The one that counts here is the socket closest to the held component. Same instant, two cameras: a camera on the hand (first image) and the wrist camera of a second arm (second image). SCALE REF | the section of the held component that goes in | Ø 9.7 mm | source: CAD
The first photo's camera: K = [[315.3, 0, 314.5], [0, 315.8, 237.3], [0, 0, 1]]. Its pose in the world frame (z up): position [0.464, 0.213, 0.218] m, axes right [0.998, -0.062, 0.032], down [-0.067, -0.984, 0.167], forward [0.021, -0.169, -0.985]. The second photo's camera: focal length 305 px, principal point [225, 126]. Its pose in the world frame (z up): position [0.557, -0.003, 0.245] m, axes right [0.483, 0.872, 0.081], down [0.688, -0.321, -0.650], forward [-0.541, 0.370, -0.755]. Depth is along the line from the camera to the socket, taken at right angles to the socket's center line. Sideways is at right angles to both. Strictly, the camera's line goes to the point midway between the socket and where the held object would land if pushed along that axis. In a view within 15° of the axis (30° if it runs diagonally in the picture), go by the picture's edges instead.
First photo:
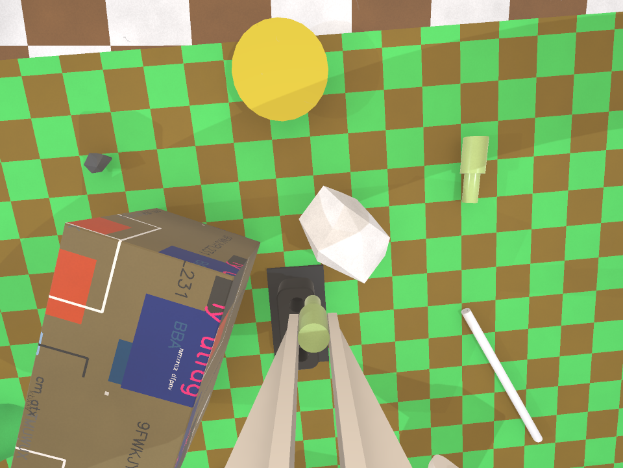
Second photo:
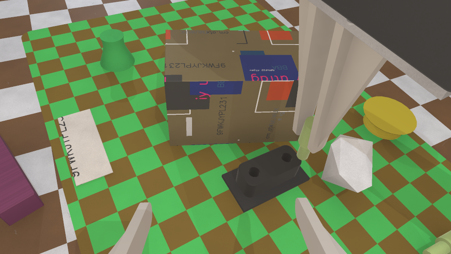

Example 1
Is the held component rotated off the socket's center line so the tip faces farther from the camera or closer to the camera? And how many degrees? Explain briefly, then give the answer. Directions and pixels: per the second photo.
If it were straight, the held component would be seen about 40° from end-on
It's seen about 39° from end-on
Its rear end leans 40 - 39 = 1° closer to the camera, so its tip points farther from the camera
Final answer: 1° farther

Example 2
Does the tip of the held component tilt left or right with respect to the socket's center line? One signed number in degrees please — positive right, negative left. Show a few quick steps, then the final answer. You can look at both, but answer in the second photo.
Tip at [302, 155]
20 mm back along its center line: [307, 141]
If it were straight, that would be at [308, 141]
The difference has a component of 0.9 px left
At about 1.28 px/mm, that's 0.9 / 1.28 = 0.7 mm
Its rear end leans asin(0.7 / 20) = 2° that way, so its tip points right
Final answer: 2
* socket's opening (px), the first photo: [297, 305]
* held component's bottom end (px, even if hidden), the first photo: [312, 302]
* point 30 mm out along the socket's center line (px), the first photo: [295, 325]
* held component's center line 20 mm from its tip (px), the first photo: [313, 317]
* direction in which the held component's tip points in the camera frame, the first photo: [-0.02, -0.20, 0.98]
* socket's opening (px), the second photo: [286, 157]
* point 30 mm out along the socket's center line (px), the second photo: [295, 136]
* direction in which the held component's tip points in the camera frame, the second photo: [-0.04, 0.65, 0.76]
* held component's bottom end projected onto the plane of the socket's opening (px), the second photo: [298, 163]
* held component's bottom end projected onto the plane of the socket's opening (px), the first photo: [312, 295]
